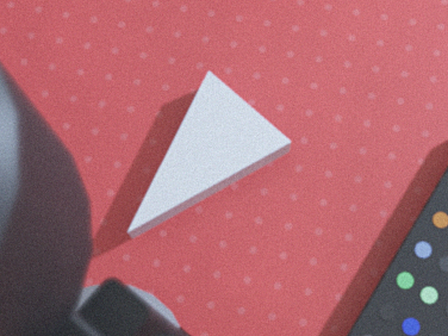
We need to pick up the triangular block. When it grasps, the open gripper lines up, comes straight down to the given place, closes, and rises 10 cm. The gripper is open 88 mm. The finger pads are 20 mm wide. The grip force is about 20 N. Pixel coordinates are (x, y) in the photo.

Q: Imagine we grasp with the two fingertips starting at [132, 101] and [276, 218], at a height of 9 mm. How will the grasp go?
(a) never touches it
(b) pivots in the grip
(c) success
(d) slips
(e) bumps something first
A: c
